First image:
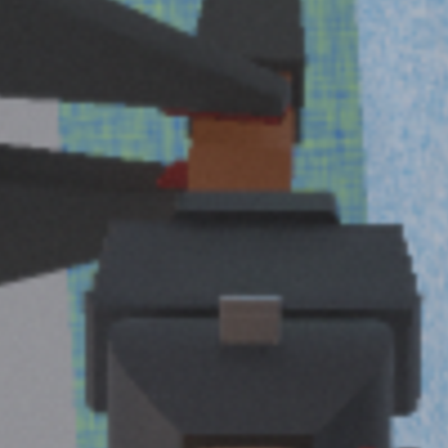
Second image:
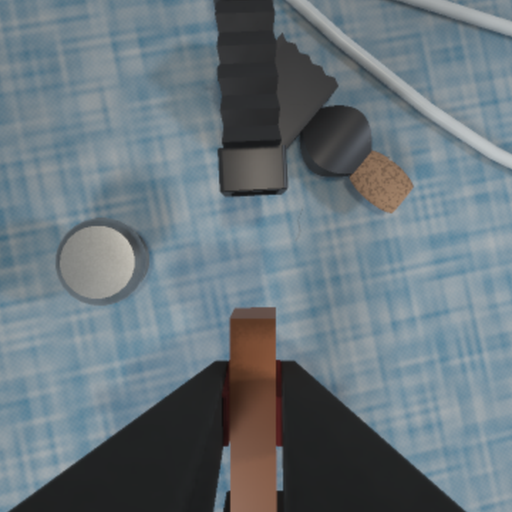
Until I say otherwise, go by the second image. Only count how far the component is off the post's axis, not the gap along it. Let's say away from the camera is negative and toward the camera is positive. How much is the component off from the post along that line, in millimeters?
-2.8 mm
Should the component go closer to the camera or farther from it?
Closer
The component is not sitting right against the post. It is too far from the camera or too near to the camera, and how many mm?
Too far from the camera, by 2.8 mm.
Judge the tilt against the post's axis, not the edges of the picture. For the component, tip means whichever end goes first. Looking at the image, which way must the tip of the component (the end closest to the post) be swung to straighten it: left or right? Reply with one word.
left
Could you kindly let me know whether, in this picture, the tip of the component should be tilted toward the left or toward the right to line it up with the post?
The tip should be tilted toward the left.
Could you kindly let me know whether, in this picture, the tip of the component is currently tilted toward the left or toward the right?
The tip is tilted toward the right.
